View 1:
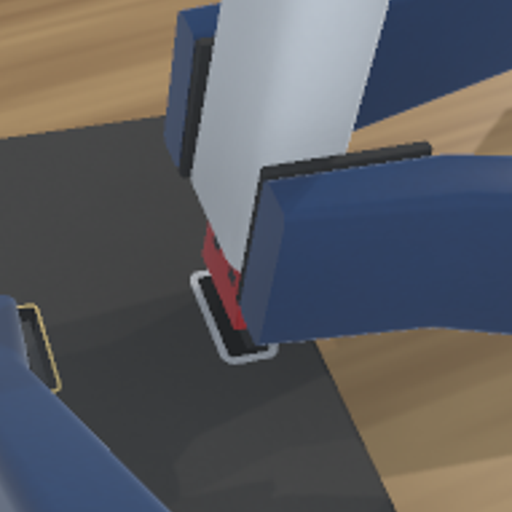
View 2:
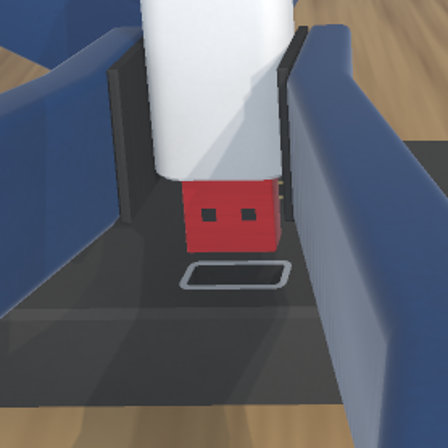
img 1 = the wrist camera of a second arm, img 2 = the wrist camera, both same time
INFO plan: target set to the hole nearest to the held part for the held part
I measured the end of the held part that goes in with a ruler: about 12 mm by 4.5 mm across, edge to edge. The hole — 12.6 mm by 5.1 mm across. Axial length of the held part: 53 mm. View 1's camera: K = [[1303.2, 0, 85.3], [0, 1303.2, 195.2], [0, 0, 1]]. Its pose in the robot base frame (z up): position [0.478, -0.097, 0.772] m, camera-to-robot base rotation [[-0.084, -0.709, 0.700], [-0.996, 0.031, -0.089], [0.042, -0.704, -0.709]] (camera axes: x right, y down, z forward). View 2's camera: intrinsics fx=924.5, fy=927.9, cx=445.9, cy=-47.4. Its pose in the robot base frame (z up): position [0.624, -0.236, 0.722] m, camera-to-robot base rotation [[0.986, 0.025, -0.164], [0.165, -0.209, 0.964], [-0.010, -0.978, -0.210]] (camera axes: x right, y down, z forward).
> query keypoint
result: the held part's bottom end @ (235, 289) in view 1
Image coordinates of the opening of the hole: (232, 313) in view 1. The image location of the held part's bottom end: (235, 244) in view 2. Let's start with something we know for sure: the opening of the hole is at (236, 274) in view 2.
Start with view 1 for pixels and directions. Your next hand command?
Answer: It's lined up and straight, so push it straight in.

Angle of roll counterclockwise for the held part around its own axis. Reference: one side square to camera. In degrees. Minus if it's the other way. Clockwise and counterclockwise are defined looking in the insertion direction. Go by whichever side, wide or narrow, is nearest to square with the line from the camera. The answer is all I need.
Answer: 29
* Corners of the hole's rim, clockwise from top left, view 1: (196, 278), (235, 271), (271, 350), (229, 358)
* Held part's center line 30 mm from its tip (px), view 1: (279, 92)
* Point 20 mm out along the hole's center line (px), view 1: (255, 195)
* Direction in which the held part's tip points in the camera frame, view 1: [-0.07, 0.71, 0.70]
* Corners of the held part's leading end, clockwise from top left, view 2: (195, 235), (281, 234), (276, 252), (186, 253)
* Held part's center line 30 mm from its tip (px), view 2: (220, 35)
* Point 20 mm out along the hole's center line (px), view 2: (227, 138)
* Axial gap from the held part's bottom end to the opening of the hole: 4.5 mm
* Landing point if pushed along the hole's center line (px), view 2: (236, 273)
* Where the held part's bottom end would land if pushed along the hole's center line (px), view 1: (230, 313)
